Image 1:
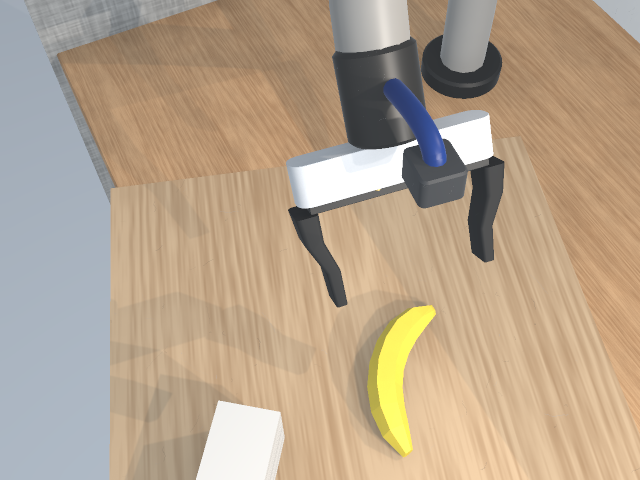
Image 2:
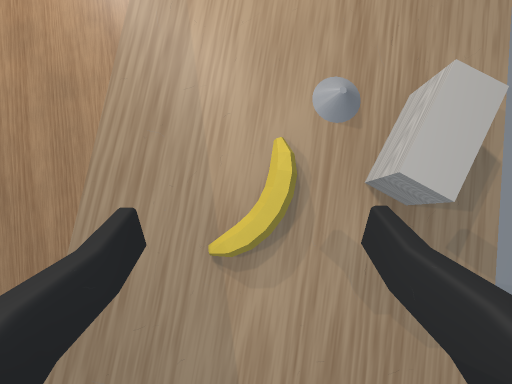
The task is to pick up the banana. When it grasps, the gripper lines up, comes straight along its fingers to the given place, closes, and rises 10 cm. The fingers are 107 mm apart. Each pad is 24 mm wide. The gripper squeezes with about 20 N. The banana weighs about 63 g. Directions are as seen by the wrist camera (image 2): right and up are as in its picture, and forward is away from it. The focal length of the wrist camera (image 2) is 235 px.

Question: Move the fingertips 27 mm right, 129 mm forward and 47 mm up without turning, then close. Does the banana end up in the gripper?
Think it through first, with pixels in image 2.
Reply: Open fingertips: (229, 163) and (333, 162)
Their height above the table: 11 mm
Way in: clear.
The fingers overlap it by 26 mm from their tips.
Width at the pads: 29 mm
Once gripped, the pads press on it about 10° from head-on.
Weight: about 63 g
Center of mass: (264, 204)
The pads can hold that.
Answer: Yes.

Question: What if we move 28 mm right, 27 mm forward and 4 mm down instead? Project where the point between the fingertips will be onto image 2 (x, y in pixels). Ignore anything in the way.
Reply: (302, 227)

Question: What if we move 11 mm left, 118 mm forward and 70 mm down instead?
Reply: (243, 280)

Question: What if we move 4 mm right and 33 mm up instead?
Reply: (263, 158)

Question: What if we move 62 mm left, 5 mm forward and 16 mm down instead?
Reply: (129, 258)

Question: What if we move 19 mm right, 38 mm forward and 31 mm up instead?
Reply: (283, 169)

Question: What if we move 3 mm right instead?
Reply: (260, 227)

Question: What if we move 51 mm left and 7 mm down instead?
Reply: (147, 241)

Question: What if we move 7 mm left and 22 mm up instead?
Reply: (240, 181)
